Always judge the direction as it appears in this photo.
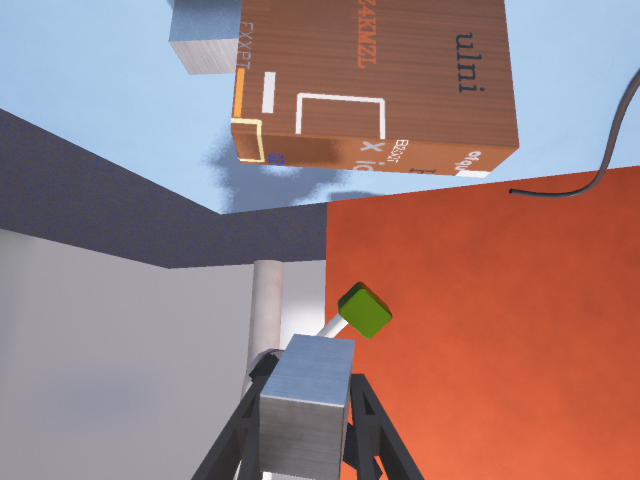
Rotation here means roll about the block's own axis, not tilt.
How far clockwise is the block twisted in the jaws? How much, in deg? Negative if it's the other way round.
5
